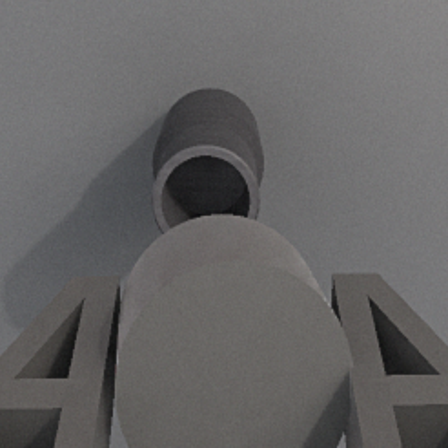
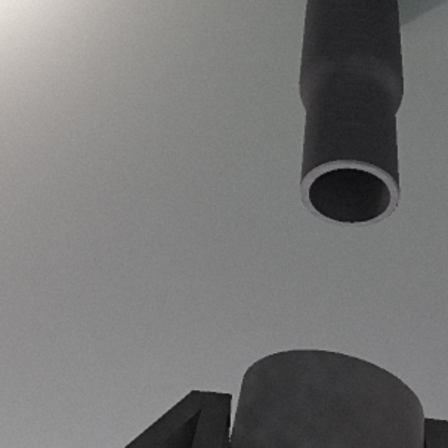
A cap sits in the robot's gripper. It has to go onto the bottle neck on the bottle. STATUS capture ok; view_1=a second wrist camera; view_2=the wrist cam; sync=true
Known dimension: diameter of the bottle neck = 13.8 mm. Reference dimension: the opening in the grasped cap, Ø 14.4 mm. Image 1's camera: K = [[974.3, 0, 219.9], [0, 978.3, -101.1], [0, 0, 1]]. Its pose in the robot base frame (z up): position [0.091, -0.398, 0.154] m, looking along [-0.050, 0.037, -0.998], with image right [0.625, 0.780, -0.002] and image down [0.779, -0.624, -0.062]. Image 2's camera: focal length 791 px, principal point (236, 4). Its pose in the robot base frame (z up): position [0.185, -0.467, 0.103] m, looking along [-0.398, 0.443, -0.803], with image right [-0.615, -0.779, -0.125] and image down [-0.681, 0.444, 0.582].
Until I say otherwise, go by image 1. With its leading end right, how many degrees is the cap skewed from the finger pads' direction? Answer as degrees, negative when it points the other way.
-5
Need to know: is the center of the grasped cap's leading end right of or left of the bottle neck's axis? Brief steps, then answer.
Leading end at (219, 316), bottle neck at (205, 200)
Gap along the axis ≈ 30.6 mm
Pushed straight on, it lands at (220, 228)
Its miss has a component of 15.0 px right
Scale that way ≈ 7.93 px/mm
Offset = 15.0 / 7.93 = 1.9 mm
=> right
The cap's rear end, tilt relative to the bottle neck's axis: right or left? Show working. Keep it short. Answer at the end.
Leading end at (219, 316)
10 mm back along its center line: (229, 357)
If it were straight, that would be at (219, 360)
The difference has a component of 10.0 px right
At about 11.85 px/mm, that's 10.0 / 11.85 = 0.8 mm
Its rear end leans asin(0.8 / 10) = 5° that way, so its leading end points left
=> right
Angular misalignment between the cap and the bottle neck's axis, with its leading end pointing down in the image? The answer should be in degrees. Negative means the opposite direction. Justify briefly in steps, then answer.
Leading end at (219, 316)
10 mm back along its center line: (229, 357)
If it were straight, that would be at (219, 360)
The difference has a component of 1.8 px up in the image
At about 12.22 px/mm, that's 1.8 / 12.22 = 0.1 mm
Its rear end leans asin(0.1 / 10) = 1° that way, so its leading end points down in the image
=> +1
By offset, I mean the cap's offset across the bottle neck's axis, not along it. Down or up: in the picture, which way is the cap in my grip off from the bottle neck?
down
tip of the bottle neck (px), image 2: (349, 196)
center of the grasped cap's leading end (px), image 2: (331, 399)
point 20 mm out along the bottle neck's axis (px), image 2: (347, 327)
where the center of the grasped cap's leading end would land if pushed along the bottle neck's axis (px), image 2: (337, 178)
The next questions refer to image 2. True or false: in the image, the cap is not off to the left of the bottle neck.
False
